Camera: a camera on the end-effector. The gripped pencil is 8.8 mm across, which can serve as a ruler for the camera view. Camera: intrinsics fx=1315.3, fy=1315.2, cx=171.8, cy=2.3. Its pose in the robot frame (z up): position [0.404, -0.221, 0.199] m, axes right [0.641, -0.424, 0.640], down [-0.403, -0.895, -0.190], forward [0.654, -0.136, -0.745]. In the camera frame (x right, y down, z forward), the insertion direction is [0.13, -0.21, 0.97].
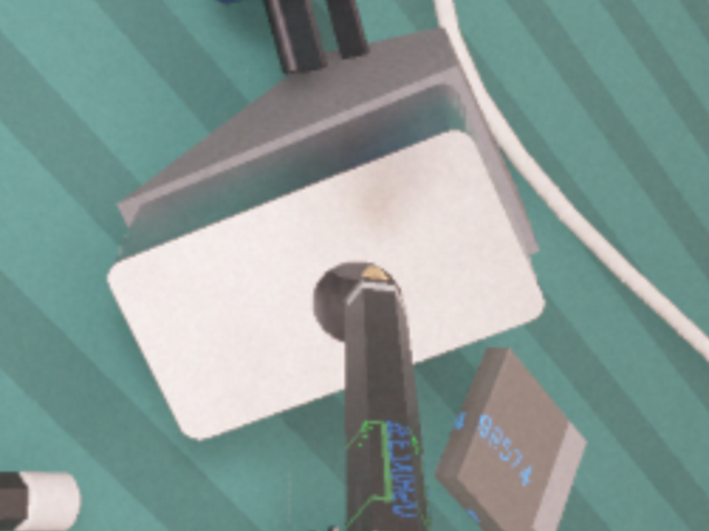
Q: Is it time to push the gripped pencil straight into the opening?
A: No. Move the gripped pencil 3 mm left and 9 mm away from the camera. Then slide it straight in.
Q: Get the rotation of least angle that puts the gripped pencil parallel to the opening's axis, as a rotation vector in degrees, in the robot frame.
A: [0, 0, -1]
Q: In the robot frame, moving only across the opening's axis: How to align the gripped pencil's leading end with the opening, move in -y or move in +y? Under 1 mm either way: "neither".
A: -y
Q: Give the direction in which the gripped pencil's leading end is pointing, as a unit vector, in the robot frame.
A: [0.80, 0.01, -0.60]
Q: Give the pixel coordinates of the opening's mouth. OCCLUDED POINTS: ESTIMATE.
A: (357, 303)
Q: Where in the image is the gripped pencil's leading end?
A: (372, 265)
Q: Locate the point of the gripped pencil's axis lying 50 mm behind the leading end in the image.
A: (384, 446)
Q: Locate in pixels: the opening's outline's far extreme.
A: (358, 345)
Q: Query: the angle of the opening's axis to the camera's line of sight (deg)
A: 24.8°
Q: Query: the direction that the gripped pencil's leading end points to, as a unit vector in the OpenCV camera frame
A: [0.12, -0.22, 0.97]
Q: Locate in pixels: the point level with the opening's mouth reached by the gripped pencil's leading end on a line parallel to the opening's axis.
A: (372, 248)
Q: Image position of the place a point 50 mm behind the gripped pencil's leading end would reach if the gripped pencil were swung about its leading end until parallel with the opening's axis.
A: (381, 442)
